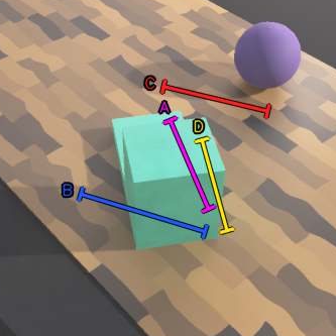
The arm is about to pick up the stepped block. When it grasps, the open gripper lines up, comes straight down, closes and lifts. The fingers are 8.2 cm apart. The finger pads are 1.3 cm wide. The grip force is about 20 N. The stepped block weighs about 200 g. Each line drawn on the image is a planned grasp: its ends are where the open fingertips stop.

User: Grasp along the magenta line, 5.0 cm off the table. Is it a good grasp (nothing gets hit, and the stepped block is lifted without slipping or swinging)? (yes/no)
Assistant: yes
